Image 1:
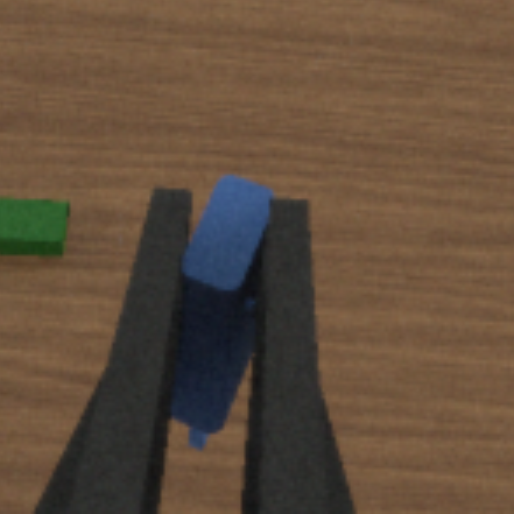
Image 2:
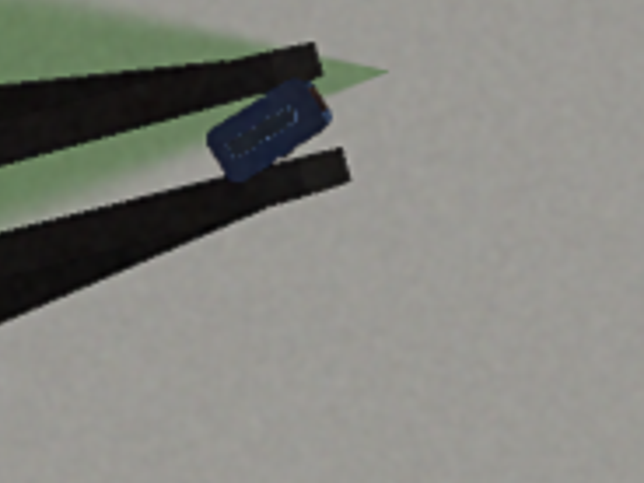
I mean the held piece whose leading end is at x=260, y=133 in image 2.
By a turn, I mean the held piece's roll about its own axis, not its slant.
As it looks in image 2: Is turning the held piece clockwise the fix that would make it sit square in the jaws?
Yes
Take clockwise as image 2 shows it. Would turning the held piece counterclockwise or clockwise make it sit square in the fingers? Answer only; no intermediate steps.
Clockwise
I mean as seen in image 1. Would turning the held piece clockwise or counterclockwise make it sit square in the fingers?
Counterclockwise
